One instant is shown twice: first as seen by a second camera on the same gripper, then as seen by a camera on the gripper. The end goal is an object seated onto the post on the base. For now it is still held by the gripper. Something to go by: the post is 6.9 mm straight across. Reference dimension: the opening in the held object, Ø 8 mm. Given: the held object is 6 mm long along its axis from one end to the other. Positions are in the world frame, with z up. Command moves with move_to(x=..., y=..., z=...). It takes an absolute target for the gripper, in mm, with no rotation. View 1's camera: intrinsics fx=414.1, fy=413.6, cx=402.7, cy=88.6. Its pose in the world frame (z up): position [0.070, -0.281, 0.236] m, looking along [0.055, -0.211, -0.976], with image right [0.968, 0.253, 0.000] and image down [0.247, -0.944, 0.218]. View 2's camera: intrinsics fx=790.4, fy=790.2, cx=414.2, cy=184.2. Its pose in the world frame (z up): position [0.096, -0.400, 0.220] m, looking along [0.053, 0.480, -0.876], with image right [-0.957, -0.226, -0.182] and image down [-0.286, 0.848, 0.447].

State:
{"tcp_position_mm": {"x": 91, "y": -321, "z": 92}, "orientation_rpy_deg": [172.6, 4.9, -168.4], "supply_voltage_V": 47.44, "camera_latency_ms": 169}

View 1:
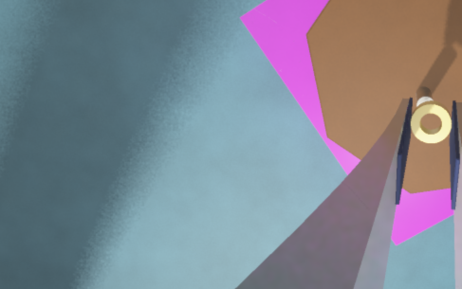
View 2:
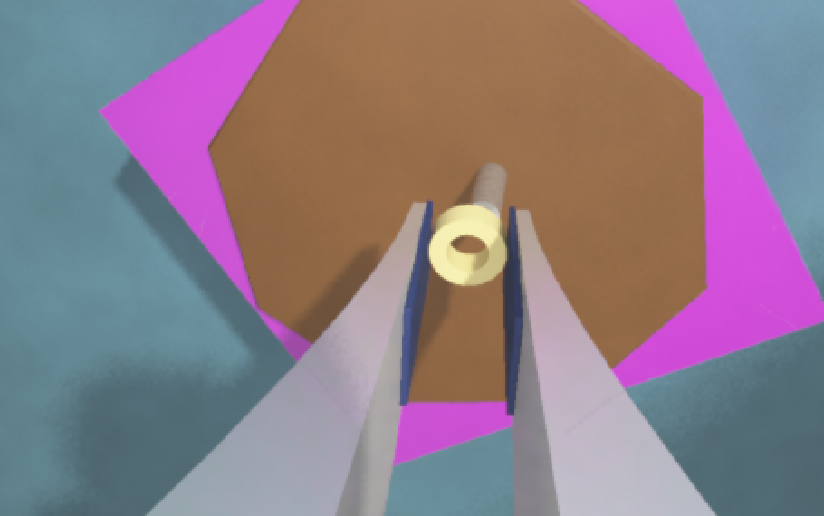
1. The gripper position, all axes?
{"x": 91, "y": -321, "z": 92}
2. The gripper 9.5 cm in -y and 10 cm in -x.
move_to(x=-9, y=-416, z=92)
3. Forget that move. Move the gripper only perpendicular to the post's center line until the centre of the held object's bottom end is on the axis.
move_to(x=89, y=-319, z=92)
